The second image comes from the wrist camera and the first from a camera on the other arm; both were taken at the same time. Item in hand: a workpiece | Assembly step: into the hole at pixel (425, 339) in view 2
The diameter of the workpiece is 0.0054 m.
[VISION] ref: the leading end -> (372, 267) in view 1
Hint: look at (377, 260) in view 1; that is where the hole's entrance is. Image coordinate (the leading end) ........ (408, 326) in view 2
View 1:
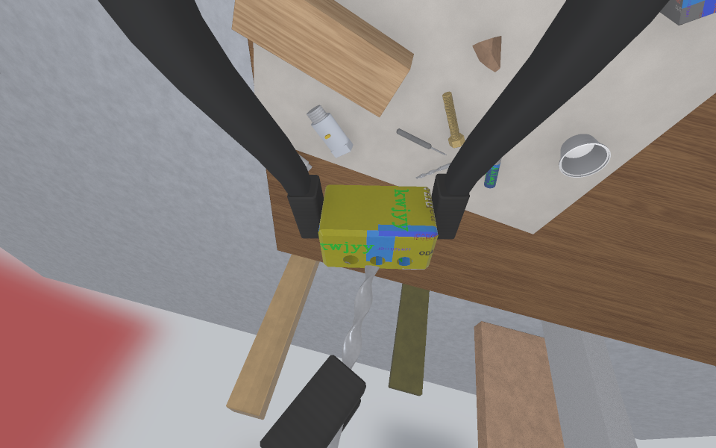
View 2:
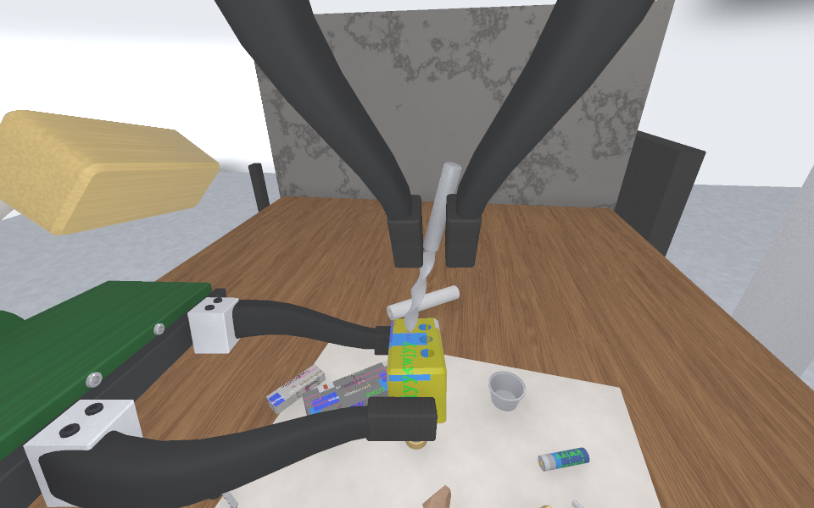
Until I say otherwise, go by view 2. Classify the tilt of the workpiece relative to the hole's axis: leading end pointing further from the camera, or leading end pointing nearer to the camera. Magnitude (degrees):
Further, 13°
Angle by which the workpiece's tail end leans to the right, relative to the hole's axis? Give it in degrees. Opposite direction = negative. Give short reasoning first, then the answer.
Leading end at (408, 326)
50 mm back along its center line: (440, 211)
If it were straight, that would be at (404, 199)
The difference has a component of 35.1 px to the right
At about 3.0 px/mm, that's 35.1 / 3.0 = 11.7 mm
Its tail end leans asin(11.7 / 50) = 14° that way, so its leading end points to the left
=> 14
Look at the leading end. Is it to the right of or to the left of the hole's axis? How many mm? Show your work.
Leading end at (408, 326), hole at (425, 339)
Gap along the axis ≈ 7.1 mm
Pushed straight in, it lands at (409, 342)
Its miss has a component of 16.8 px to the left
Scale that way ≈ 2.49 px/mm
Offset = 16.8 / 2.49 = 6.7 mm
=> Left, 6.7 mm
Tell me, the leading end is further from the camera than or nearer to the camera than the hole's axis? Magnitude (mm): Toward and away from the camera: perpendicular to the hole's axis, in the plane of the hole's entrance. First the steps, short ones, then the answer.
View 2: leading end at (408, 326), hole at (425, 339)
View 1: leading end at (372, 267), hole at (377, 260)
Let g be the gap along the axis, d the offset away from view 2's camera, and s the offset to the right in view 2
s ≈ -6.8 mm
In view 2 it looks 4.8 mm out along the axis: 0.85 g + 0.53 d + 0.01 s = 4.8
In view 1 it looks -1.8 mm across the axis (right is positive): 1.0 d - 0.06 s = -1.8
Solving: g = 7.1 mm, d = -2.2 mm
=> Nearer, 2.2 mm
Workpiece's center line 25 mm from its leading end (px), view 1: (351, 347)
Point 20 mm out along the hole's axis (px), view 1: (377, 314)
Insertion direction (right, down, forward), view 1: [0.04, -0.75, 0.66]
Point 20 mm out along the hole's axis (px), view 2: (425, 294)
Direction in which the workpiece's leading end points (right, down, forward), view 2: [-0.20, 0.84, 0.50]
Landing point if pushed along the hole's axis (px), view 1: (372, 249)
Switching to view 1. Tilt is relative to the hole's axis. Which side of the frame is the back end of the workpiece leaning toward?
Left
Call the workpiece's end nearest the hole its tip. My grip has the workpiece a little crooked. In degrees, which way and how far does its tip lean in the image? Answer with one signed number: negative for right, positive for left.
-13°
